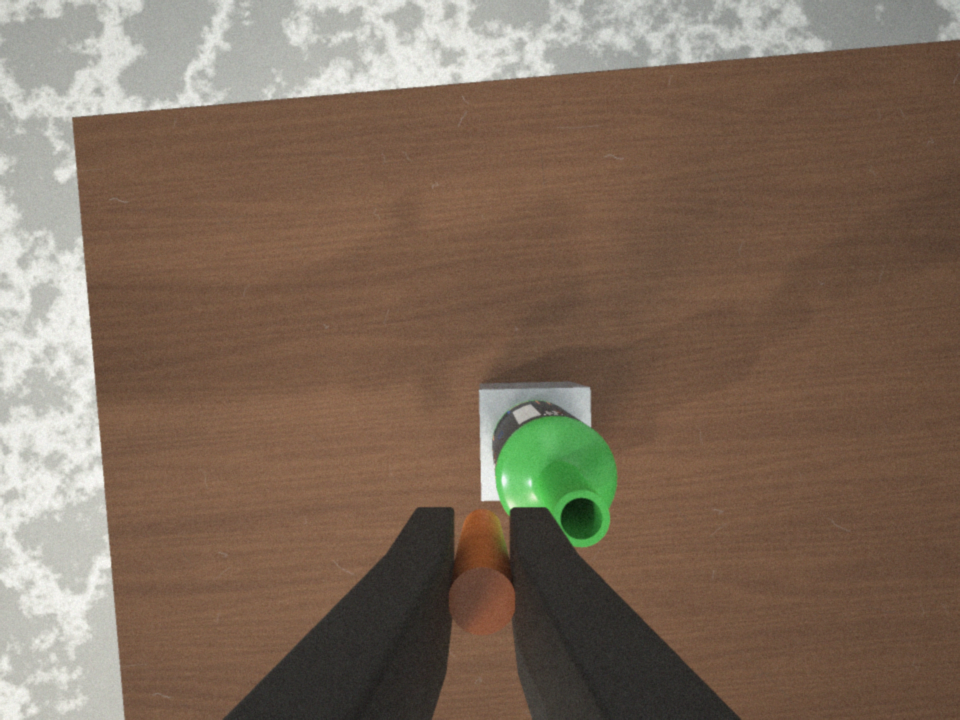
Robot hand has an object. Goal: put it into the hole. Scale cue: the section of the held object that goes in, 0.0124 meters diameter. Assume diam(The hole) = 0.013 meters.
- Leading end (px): (482, 527)
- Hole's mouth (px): (581, 518)
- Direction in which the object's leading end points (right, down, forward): [0.00, 0.00, 1.00]
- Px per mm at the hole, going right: 3.2
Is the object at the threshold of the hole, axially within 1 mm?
No
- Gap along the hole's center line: 14.9 mm
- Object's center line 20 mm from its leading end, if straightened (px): (482, 562)
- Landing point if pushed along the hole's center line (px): (482, 508)
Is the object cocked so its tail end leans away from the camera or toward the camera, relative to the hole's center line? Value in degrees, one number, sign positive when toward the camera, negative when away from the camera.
0
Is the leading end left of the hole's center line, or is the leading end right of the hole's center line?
Left
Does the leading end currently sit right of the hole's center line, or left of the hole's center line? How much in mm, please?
Left, 28.5 mm
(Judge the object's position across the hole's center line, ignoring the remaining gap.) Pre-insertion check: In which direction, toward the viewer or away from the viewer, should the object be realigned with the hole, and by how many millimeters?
Away from the viewer, 12.1 mm
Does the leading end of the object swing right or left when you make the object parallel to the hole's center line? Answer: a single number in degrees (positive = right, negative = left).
0
